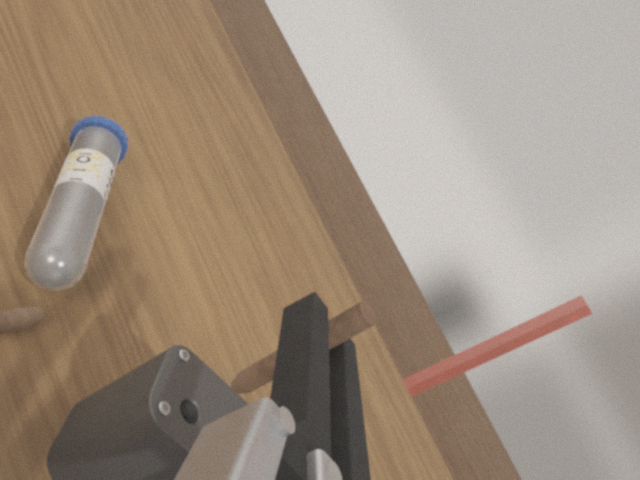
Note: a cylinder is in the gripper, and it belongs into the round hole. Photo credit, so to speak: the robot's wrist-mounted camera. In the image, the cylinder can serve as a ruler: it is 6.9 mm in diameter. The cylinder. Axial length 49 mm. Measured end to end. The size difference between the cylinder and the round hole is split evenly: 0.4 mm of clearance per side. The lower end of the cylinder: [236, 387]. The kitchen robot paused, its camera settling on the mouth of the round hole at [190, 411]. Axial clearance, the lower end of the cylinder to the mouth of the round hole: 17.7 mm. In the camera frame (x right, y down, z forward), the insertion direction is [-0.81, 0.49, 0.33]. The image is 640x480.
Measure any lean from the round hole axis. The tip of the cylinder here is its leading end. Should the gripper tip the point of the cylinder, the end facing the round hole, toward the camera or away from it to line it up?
Toward the camera

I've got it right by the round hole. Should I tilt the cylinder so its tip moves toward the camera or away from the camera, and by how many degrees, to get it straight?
Tip toward the camera, 6°

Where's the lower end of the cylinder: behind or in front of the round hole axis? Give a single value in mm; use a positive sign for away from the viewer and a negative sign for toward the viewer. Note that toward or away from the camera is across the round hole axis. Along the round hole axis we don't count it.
0.9

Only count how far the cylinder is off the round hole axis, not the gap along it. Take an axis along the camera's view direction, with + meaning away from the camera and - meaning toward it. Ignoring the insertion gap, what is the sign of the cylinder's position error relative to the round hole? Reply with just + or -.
+

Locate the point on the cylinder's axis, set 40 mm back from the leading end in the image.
[341, 328]

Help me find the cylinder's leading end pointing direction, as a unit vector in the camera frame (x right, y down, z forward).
[-0.75, 0.50, 0.43]

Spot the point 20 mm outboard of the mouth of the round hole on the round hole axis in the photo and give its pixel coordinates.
[240, 384]

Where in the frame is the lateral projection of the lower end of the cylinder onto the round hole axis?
[234, 387]

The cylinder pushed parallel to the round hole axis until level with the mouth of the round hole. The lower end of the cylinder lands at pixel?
[192, 410]
